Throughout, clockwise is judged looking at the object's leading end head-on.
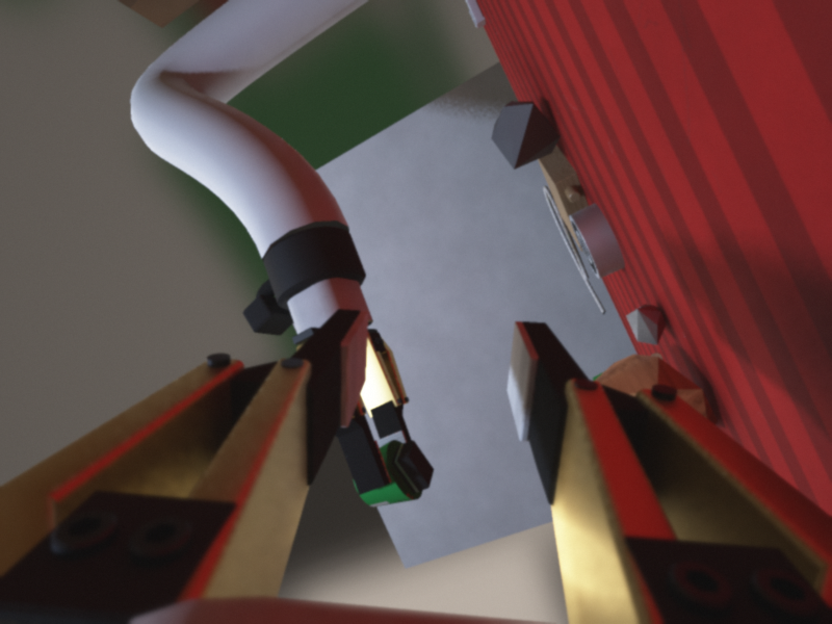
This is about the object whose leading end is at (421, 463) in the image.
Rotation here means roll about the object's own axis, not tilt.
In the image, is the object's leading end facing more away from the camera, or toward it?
toward
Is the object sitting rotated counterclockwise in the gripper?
yes
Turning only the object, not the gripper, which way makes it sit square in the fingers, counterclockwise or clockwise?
clockwise
